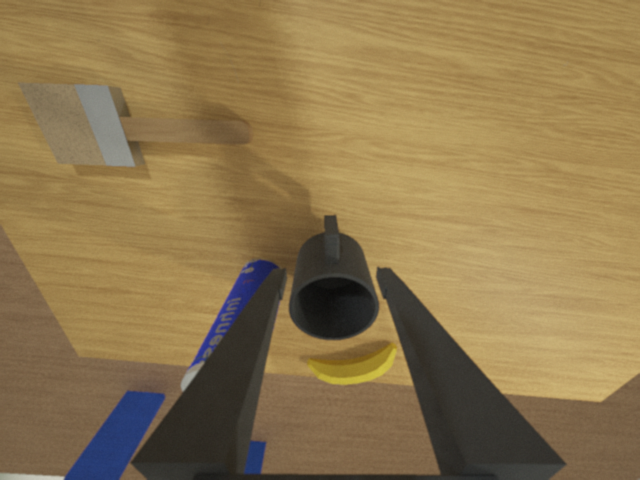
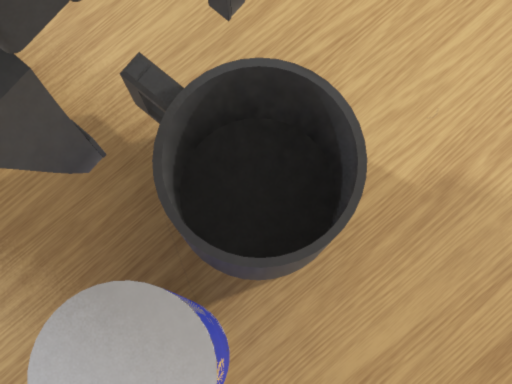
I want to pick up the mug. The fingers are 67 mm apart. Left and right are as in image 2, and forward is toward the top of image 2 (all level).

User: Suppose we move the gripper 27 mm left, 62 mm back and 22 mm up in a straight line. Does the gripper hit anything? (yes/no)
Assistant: no
